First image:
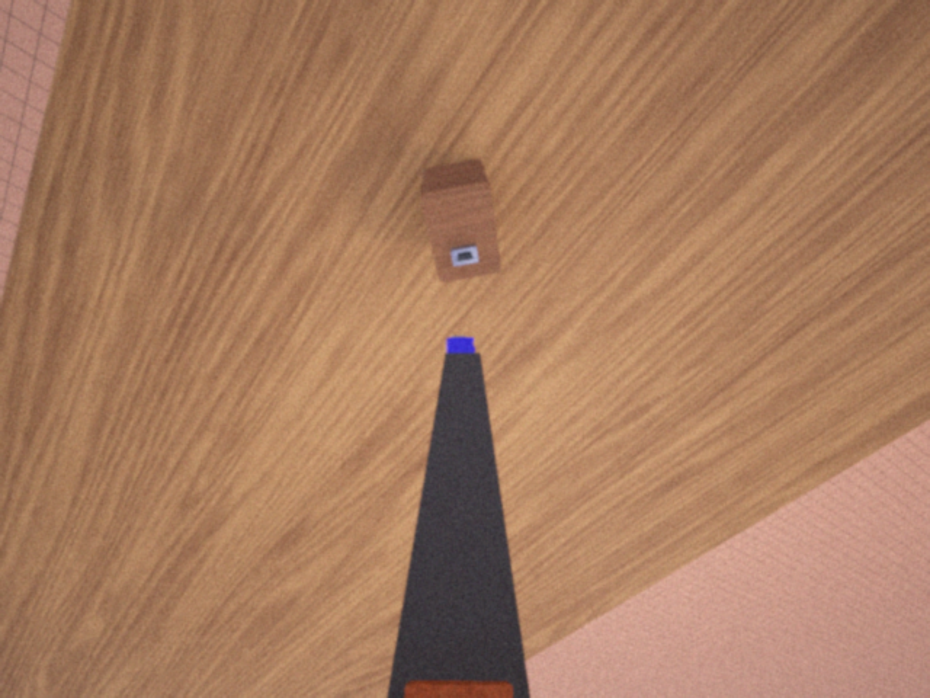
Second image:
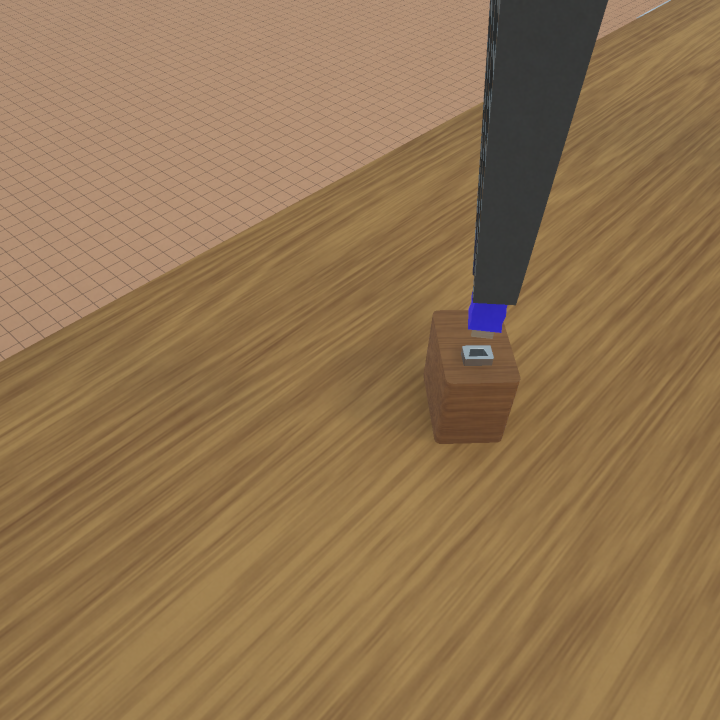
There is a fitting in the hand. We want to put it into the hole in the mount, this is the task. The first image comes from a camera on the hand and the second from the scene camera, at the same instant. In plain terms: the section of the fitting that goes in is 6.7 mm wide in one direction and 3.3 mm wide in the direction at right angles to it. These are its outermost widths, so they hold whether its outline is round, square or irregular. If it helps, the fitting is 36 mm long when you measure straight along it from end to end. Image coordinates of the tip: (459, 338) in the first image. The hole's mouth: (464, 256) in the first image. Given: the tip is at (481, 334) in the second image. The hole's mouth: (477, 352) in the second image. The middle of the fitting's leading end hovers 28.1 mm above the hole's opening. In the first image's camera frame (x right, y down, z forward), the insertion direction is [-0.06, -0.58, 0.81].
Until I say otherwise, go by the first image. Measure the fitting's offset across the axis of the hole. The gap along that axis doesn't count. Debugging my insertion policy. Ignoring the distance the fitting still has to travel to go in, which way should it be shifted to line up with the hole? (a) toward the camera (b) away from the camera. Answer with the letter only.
a
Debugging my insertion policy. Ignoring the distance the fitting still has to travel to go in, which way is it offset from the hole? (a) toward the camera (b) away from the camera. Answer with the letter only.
b
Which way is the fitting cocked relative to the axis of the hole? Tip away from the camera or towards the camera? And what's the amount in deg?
Towards, 1°
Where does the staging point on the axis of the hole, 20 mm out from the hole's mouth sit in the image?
(468, 279)
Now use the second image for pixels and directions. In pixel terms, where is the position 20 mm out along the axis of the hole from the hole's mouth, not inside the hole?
(487, 310)
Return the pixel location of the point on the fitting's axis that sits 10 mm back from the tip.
(487, 310)
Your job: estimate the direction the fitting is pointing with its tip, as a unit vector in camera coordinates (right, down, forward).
[-0.04, 0.68, 0.73]
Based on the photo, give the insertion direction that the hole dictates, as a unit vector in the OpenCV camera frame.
[-0.04, 0.69, 0.72]
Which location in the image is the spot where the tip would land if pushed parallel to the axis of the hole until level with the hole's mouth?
(467, 394)
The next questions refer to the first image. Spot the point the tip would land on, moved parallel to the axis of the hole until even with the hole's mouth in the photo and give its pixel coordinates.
(455, 301)
